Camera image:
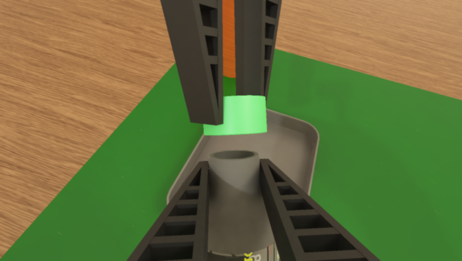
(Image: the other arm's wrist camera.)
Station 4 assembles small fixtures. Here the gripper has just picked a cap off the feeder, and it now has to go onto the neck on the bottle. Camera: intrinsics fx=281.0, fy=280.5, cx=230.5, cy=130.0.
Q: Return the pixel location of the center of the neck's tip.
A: (233, 154)

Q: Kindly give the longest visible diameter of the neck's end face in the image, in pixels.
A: 49 px

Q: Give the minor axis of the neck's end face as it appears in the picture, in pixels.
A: 10 px

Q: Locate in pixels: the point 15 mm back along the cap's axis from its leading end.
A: (233, 104)

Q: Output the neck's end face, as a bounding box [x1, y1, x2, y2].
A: [209, 149, 258, 159]

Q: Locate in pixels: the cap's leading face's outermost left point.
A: (204, 134)

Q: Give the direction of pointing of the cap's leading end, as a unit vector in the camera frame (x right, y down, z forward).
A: [0.05, 1.00, 0.03]

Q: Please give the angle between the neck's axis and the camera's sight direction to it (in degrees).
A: 79°

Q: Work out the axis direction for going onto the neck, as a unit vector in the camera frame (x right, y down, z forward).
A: [0.03, 0.99, 0.11]

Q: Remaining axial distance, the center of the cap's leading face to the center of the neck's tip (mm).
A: 12.6 mm

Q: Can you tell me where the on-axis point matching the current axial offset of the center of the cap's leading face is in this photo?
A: (233, 131)

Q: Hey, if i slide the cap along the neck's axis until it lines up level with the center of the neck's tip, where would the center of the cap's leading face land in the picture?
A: (236, 157)

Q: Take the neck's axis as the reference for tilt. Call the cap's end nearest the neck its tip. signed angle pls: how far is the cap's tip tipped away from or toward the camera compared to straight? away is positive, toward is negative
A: -5°

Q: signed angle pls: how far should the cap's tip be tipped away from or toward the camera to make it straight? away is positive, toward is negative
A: +5°

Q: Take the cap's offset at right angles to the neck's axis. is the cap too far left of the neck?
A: no

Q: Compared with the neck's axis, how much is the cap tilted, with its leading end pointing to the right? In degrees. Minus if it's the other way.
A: 1

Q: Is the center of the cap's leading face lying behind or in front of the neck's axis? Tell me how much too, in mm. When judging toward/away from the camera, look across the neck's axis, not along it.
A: Can't tell exactly from this view: somewhere between 16.0 mm in front and 4.0 mm in front. I'd look again from closer, or from another side.
